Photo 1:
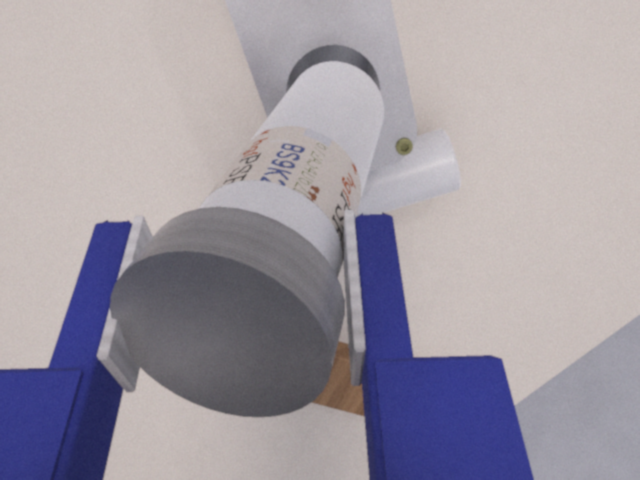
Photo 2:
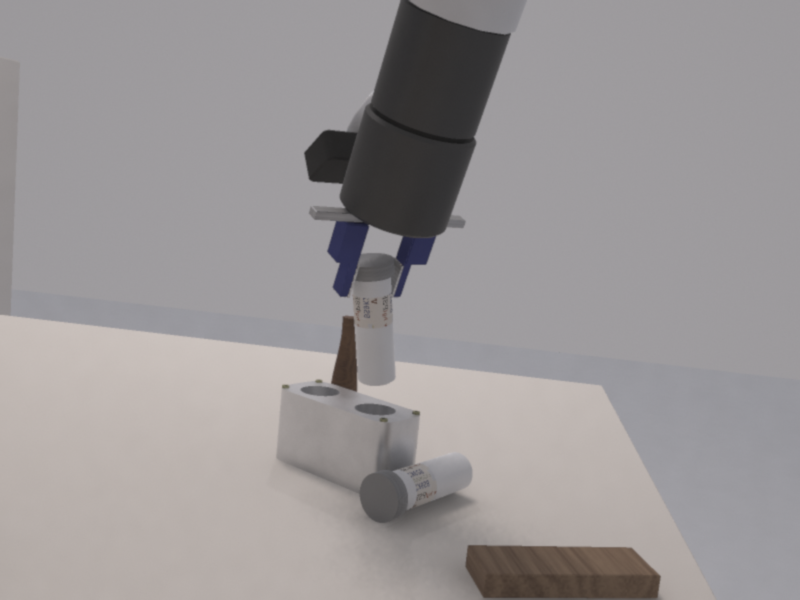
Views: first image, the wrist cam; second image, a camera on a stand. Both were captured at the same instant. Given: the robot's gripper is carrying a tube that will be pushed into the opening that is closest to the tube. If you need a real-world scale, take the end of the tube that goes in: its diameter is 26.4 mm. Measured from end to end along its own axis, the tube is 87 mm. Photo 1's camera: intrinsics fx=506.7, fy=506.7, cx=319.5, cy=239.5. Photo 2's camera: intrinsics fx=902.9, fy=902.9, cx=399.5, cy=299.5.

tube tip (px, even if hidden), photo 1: x=336, y=109
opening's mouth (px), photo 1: x=333, y=94
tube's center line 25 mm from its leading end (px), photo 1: x=316, y=148
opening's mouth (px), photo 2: x=375, y=409
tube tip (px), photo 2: x=377, y=378
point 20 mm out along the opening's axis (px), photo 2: x=377, y=381
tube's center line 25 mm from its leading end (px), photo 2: x=375, y=345
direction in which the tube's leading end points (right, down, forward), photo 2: [0.04, 0.94, 0.34]
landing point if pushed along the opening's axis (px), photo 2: x=374, y=408
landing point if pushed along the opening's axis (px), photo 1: x=333, y=89

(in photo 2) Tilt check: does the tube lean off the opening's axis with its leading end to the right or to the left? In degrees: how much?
right, 8.0°

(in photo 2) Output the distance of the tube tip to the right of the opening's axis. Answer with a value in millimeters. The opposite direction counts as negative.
-0.8

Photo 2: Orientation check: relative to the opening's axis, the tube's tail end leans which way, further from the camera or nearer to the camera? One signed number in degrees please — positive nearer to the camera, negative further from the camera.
11.6

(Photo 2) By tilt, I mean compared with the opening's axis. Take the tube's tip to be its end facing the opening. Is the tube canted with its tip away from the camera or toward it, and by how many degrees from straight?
Tip away from the camera, 11.6°

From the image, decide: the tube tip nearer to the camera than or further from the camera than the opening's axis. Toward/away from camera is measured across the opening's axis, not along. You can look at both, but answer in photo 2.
further

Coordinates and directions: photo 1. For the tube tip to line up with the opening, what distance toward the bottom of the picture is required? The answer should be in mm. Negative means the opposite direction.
1.4

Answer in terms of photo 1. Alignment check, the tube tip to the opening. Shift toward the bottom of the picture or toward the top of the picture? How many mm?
down, 1.4 mm
